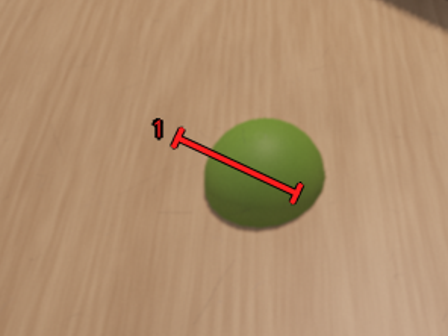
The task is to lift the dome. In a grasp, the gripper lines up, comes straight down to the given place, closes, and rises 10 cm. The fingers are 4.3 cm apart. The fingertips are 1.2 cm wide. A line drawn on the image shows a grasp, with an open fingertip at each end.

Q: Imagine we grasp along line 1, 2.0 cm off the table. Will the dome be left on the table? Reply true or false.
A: true
